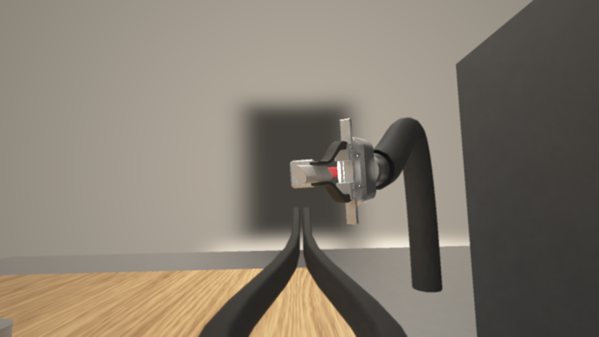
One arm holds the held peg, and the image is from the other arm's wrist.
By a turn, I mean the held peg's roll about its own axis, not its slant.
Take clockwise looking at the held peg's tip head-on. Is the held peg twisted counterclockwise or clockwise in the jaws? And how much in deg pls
counterclockwise, 31.9 degrees
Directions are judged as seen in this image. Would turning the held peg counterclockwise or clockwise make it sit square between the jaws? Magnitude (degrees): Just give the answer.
clockwise, 31.9 degrees
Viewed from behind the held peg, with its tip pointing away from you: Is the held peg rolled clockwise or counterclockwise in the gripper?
clockwise
